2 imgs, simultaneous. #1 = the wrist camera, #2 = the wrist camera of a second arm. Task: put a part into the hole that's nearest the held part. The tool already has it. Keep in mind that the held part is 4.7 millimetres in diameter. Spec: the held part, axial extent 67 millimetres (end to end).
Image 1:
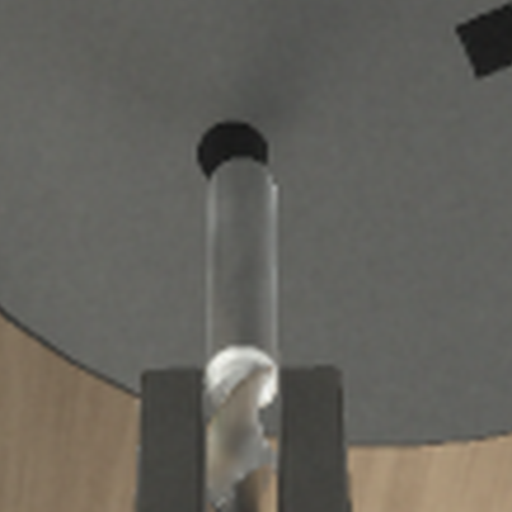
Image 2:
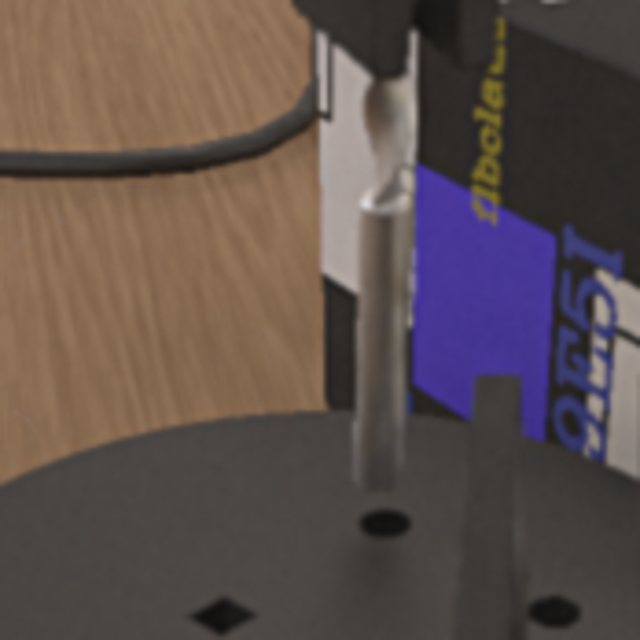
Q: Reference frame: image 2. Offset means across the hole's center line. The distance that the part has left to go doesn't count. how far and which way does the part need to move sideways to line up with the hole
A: 1 mm right
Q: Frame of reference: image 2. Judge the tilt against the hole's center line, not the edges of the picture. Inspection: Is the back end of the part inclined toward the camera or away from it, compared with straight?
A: The back end is inclined 2° toward the camera.
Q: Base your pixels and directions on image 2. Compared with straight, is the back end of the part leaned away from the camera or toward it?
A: Toward the camera
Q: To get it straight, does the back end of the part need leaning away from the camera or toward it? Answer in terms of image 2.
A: Away from the camera
